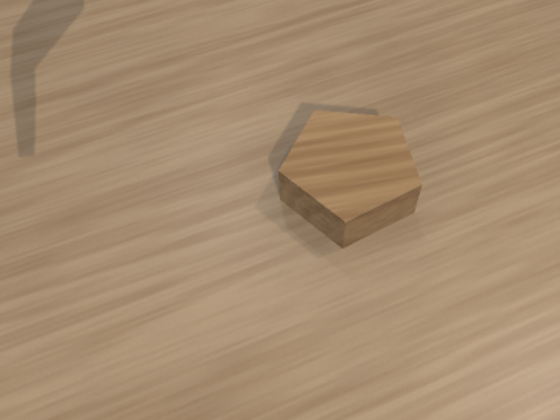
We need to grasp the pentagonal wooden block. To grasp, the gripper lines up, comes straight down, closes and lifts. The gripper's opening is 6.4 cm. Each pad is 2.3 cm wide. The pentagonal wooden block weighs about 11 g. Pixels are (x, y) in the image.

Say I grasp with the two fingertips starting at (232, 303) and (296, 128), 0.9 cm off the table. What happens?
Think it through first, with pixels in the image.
Way in: a finger hits the pentagonal wooden block at (333, 114).
Answer: A finger hits the pentagonal wooden block on the way in.
